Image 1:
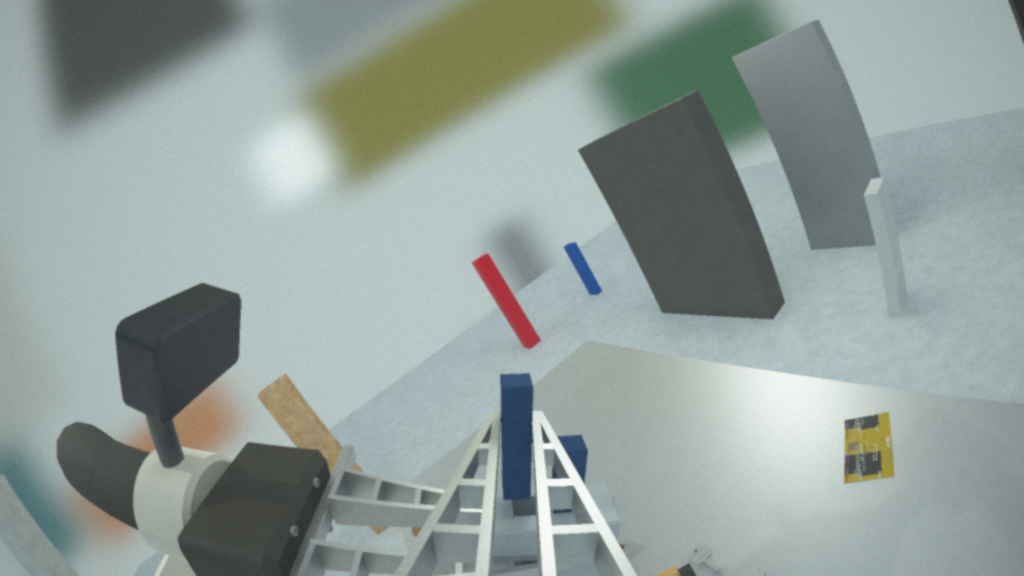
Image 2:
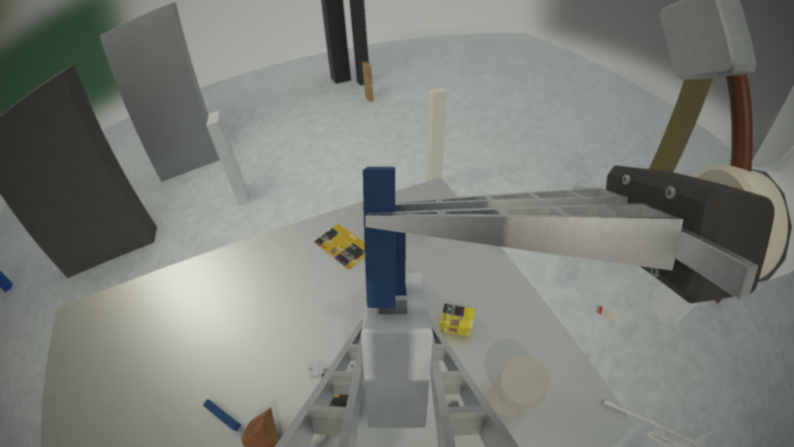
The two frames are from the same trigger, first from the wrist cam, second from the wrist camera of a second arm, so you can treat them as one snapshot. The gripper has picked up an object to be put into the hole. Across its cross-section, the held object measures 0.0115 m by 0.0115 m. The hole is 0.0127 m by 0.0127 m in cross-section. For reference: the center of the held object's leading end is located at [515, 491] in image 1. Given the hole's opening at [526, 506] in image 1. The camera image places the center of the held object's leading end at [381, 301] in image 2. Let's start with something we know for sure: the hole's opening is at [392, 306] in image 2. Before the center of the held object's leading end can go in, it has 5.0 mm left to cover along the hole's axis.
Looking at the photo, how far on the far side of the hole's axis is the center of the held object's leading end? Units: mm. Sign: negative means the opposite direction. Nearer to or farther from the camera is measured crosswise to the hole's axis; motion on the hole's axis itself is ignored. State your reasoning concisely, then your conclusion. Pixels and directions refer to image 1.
Image 1: tip at [515, 491], hole at [526, 506]
Image 2: tip at [381, 301], hole at [392, 306]
Let g be the gap along the axis, d the offset away from image 1's camera, and s the offset to the right in image 1
s ≈ -4.8 mm
In image 1 it looks 6.4 mm out along the axis: 0.72 g + 0.69 d + 0.01 s = 6.4
In image 2 it looks -4.7 mm across the axis (right is positive): -0.99 d + 0.12 s = -4.7
Solving: g = 5.0 mm, d = 4.2 mm
Final answer: 4.2
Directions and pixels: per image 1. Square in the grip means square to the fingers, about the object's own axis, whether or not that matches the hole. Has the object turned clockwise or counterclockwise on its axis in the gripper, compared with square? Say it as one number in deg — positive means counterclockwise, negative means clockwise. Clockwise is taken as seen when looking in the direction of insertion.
5
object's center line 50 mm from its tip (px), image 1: [516, 392]
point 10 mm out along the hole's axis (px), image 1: [527, 489]
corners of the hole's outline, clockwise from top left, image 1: [511, 497], [539, 495], [543, 514], [513, 516]
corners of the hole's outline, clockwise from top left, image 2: [379, 300], [406, 300], [407, 314], [377, 314]
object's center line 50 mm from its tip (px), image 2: [379, 182]
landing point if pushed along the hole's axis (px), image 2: [381, 311]
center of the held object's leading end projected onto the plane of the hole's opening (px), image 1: [515, 499]
